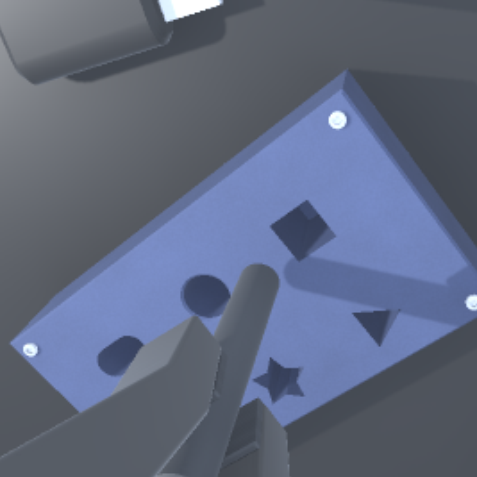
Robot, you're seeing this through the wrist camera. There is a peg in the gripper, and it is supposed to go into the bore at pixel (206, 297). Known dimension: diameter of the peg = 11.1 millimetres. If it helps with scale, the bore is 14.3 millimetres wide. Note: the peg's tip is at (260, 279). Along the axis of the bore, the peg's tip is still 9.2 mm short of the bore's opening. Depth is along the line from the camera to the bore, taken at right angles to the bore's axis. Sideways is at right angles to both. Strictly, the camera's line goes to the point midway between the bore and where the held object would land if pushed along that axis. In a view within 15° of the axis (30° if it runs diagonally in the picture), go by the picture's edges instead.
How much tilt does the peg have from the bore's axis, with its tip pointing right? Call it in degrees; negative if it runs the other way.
0.6
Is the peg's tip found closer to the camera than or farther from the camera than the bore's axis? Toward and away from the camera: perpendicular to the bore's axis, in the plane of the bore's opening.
Closer
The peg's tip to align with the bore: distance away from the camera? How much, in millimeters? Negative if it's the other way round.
17.5
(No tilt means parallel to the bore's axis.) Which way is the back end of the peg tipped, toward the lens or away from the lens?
Away from the lens
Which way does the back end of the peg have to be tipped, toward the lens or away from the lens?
Toward the lens
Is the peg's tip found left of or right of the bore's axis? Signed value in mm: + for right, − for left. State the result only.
12.0
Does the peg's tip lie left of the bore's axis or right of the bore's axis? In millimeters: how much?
Right, 12.0 mm
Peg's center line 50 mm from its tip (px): (216, 394)
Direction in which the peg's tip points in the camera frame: [0.15, -0.45, 0.88]
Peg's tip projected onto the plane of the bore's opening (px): (265, 265)
